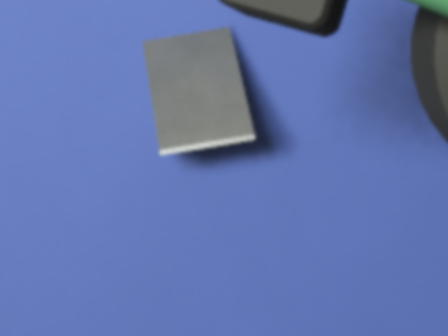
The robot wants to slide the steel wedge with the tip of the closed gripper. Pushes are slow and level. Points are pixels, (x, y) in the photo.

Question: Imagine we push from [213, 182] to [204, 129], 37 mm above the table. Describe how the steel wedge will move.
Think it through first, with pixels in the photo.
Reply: In the photo, it goes mostly up.
The center of mass is at [198, 102]. Projected to the push's height, it's at [200, 106].
The push's line passes through the center of mass.
Pushing up, through the center of mass, slides it with almost no turn.
Answer: It slides along with almost no turn.
